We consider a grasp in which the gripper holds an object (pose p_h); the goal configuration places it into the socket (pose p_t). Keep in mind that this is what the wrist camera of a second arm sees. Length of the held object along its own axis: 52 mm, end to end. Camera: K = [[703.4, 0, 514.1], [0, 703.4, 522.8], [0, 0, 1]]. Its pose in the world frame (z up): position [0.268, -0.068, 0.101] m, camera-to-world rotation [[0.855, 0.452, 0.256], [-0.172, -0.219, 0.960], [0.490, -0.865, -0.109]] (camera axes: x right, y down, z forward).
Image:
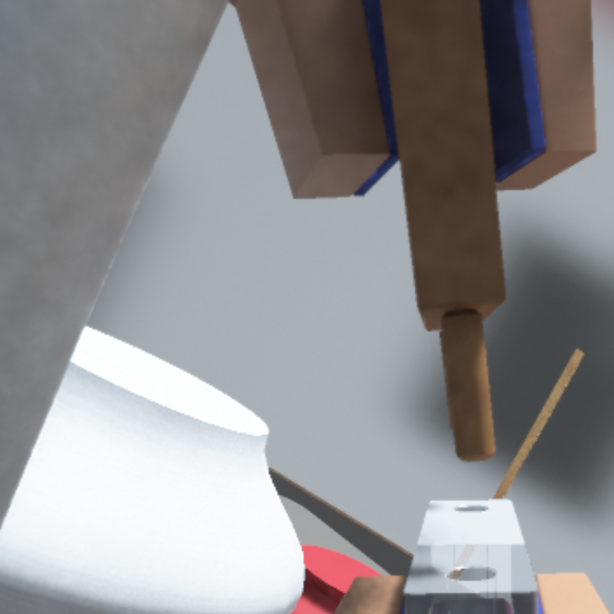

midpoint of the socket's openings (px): (471, 534)
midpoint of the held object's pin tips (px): (469, 442)
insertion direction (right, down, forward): [0.00, 0.98, 0.22]
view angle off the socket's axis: 76°
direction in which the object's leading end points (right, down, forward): [0.09, 0.97, 0.23]
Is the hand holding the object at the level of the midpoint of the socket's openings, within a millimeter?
no
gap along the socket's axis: 11 mm
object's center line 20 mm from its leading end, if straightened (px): (467, 277)
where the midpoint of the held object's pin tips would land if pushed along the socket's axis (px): (470, 529)
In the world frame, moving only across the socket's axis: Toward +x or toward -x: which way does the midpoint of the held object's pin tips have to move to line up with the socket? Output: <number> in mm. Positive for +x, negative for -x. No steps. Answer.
0
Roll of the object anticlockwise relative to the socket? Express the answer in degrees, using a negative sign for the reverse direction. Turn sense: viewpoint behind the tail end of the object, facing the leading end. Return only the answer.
3
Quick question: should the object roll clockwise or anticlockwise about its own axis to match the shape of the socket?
clockwise
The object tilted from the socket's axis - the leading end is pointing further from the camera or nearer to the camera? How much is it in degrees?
0°
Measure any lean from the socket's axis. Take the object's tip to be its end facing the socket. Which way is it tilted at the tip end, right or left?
right
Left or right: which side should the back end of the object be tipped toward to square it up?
Right
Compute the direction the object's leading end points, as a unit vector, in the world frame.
[0.58, -0.01, -0.82]
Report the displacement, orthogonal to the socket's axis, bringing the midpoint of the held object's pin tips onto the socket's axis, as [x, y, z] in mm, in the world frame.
[-0.2, -3.0, -0.1]
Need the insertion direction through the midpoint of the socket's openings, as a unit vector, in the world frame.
[0.49, 0.00, -0.87]
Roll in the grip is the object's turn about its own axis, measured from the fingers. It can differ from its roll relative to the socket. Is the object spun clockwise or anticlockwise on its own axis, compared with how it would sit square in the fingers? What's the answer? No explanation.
clockwise
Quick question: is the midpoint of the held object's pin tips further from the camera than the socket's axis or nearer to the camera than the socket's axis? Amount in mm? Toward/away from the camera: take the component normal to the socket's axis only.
3 mm further
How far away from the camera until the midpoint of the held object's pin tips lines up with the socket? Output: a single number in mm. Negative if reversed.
-3
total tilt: 6°
